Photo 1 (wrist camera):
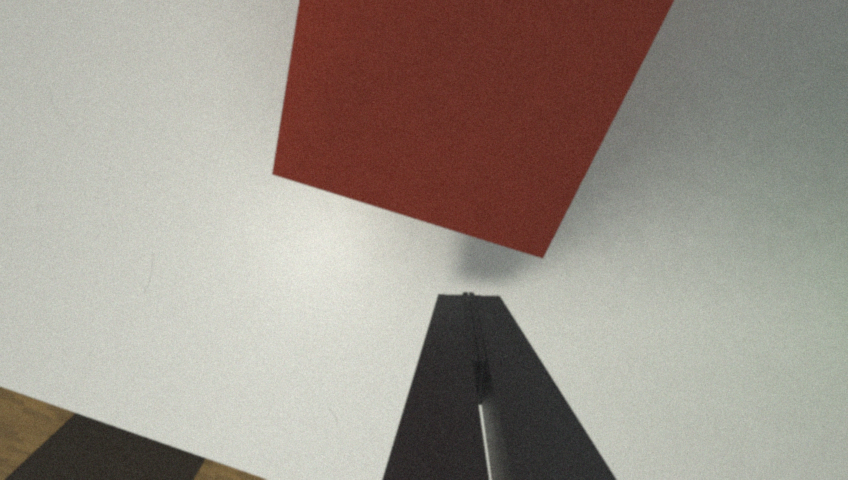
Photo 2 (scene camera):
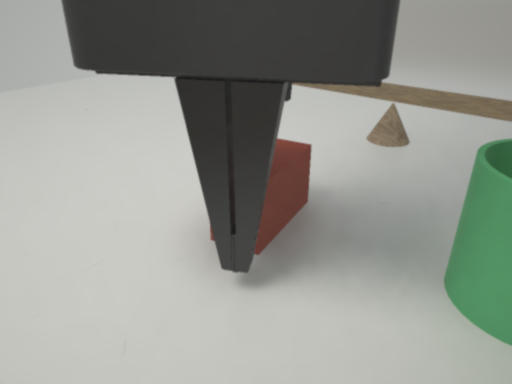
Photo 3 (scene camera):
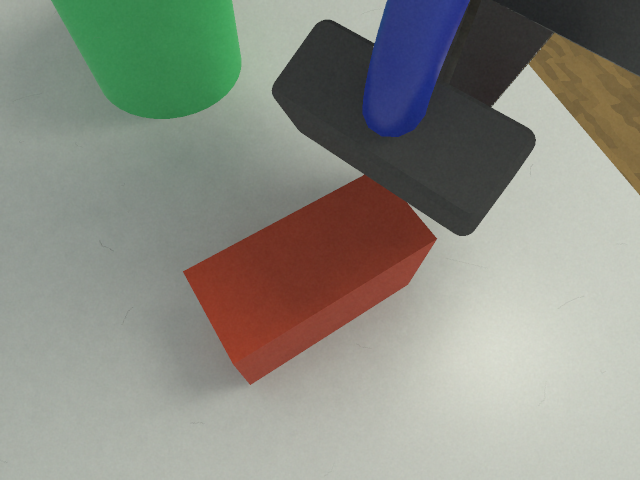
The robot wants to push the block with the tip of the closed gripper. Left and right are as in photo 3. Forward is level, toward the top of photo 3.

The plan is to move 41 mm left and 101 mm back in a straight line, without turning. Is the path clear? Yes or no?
No
